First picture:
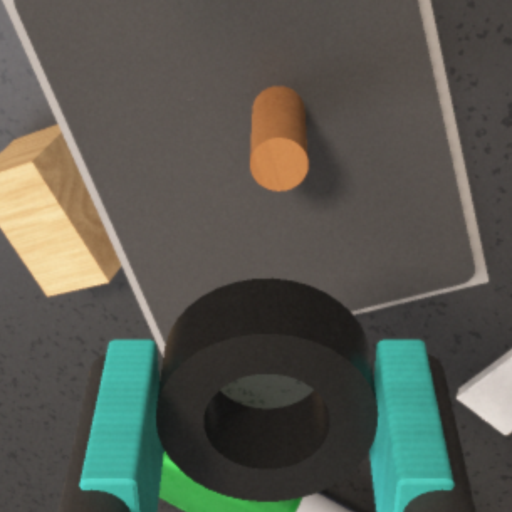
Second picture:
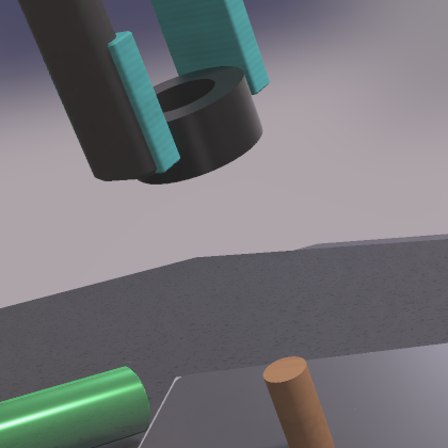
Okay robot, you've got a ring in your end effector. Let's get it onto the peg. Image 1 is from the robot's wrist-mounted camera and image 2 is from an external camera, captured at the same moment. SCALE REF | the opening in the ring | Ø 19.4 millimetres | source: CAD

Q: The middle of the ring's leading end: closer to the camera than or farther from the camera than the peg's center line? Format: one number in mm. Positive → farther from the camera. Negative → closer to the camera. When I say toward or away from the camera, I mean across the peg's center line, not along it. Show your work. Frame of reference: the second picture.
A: The second picture: leading end at x=198, y=152, peg at x=284, y=369
The first picture: leading end at x=266, y=363, peg at x=279, y=164
Let g be the gap along the axis, d the offset away from the second picture's camera, and s the offset to the right in the second picture
s ≈ -2.1 mm
In the second picture it looks 58.1 mm out along the axis: 0.87 g + 0.5 d = 58.1
In the first picture it looks -2.4 mm across the axis (right is positive): -0.76 d - 0.65 s = -2.4
Solving: g = 63.9 mm, d = 5.0 mm
Final answer: 5.0
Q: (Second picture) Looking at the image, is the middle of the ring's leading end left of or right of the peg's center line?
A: left
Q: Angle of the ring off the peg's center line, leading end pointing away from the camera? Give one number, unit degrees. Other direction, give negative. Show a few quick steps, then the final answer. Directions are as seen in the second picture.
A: If it were straight, the ring would be seen about 71° from end-on
It's seen about 72° from end-on
Its tail end leans 72 - 71 = 1° farther from the camera, so its leading end points closer to the camera
Final answer: -1
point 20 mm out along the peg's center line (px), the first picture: x=279, y=209
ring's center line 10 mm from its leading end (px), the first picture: x=266, y=403
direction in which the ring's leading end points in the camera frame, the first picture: [0.00, -0.60, 0.80]
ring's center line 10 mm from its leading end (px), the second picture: x=184, y=114
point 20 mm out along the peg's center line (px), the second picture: x=262, y=307
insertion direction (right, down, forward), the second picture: [0.29, 0.80, 0.53]
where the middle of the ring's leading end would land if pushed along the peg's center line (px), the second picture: x=274, y=363
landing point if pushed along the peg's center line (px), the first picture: x=268, y=185
